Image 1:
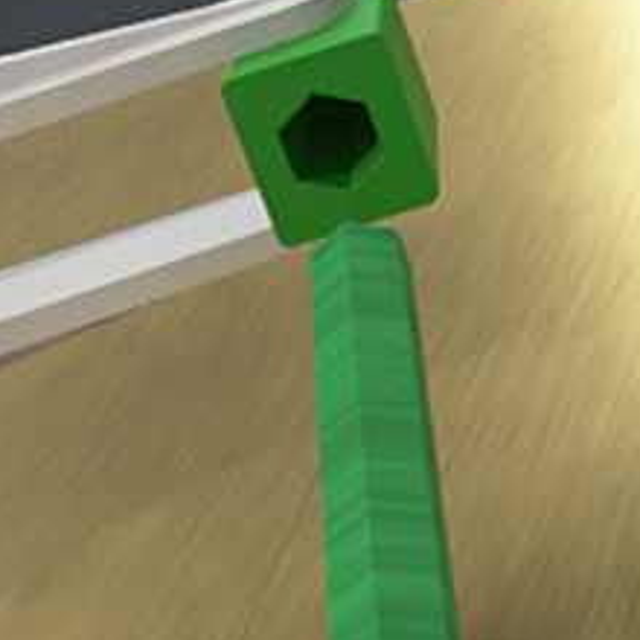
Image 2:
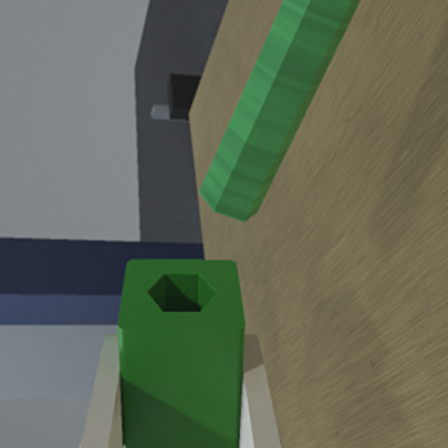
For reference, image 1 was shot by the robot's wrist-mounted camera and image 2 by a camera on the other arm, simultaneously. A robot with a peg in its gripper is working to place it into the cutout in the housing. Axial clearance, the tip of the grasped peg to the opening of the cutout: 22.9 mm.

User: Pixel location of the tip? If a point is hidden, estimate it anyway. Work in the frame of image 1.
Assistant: (360, 259)

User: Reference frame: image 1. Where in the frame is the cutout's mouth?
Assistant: (330, 142)

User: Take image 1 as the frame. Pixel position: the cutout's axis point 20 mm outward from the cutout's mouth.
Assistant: (322, 188)

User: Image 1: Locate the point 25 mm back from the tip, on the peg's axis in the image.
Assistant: (373, 395)

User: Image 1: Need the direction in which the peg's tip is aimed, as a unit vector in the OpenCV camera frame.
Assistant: [-0.09, -0.56, 0.83]

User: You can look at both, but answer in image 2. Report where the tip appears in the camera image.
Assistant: (227, 202)

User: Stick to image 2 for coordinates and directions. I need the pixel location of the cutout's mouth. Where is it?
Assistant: (181, 291)

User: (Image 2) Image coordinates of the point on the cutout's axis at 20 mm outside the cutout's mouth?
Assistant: (182, 218)

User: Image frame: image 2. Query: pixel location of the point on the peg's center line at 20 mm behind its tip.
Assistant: (262, 128)

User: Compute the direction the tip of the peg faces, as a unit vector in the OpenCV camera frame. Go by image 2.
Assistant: [-0.36, 0.88, 0.33]

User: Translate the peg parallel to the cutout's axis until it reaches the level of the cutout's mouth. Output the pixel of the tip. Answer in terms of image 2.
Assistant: (225, 286)

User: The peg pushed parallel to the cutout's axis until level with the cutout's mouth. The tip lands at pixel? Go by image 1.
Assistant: (366, 200)

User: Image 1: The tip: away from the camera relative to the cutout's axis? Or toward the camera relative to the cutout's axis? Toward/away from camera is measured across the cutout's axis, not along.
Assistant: away

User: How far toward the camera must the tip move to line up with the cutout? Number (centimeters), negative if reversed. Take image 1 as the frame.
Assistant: 0.8

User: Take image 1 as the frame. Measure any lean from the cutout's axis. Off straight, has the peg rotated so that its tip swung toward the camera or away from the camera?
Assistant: Toward the camera

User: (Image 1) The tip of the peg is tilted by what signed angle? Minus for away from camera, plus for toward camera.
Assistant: +19°

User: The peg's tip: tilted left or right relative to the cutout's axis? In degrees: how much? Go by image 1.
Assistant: 8° left

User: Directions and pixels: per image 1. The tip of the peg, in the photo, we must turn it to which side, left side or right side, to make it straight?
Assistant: right

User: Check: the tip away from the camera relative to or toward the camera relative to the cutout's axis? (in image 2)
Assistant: away
